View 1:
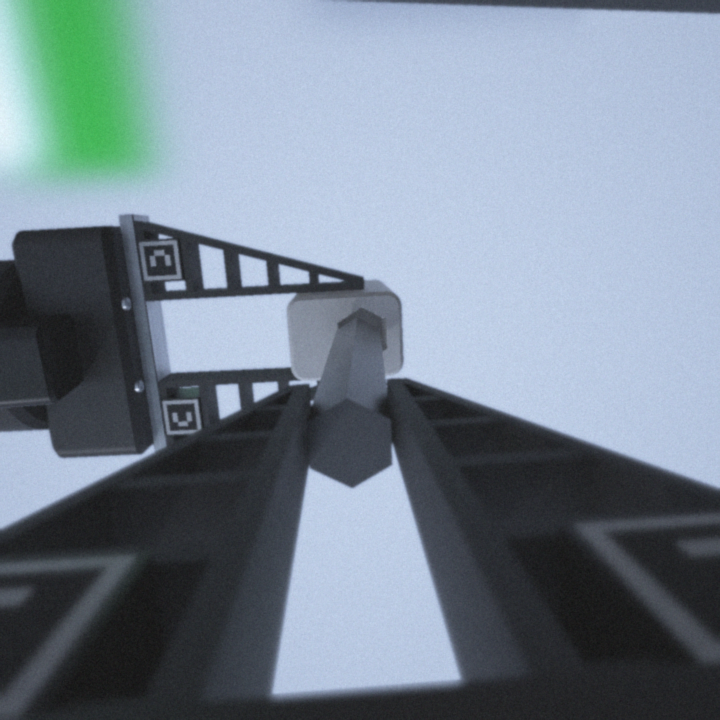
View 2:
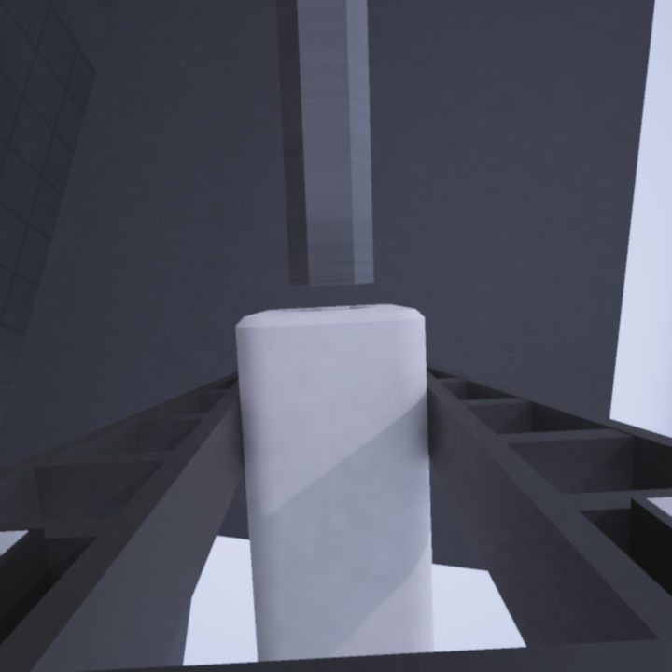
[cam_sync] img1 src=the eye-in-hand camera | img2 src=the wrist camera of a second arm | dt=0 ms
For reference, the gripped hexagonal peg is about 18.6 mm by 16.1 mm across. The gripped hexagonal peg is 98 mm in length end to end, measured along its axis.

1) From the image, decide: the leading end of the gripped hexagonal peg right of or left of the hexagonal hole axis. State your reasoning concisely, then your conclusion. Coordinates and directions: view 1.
Tip at x=358, y=341, hexagonal hole at x=363, y=335
Gap along the axis ≈ 5.6 mm
Pushed straight in, it lands at x=358, y=338
Its miss has a component of 4.9 px left
Scale that way ≈ 2.57 px/mm
Offset = 4.9 / 2.57 = 1.9 mm
Final answer: Left
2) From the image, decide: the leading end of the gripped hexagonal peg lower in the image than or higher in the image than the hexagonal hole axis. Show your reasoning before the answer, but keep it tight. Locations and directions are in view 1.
Tip at x=358, y=341, hexagonal hole at x=363, y=335
Gap along the axis ≈ 5.6 mm
Pushed straight in, it lands at x=358, y=338
Its miss has a component of 3.7 px down in the image
Scale that way ≈ 2.54 px/mm
Offset = 3.7 / 2.54 = 1.5 mm
Final answer: Lower
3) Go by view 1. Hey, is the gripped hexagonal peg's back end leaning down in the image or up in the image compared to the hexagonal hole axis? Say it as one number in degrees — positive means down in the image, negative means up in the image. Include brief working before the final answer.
Tip at x=358, y=341
50 mm back along its center line: x=355, y=377
If it were straight, that would be at x=365, y=374
The difference has a component of 2.2 px down in the image
At about 3.43 px/mm, that's 2.2 / 3.43 = 0.6 mm
Its back end leans asin(0.6 / 50) = 1° that way, so its tip points up in the image
Final answer: 1
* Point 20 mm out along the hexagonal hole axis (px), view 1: x=365, y=345
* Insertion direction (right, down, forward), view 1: [-0.04, -0.22, 0.97]
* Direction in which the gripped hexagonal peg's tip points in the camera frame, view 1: [0.01, -0.24, 0.97]
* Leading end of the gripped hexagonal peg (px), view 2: x=331, y=283
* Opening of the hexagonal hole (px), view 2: x=327, y=309
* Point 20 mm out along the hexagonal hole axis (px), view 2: x=322, y=219
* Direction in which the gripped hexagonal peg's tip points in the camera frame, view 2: [0.04, 0.99, 0.14]
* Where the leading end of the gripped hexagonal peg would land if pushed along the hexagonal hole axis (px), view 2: x=333, y=309
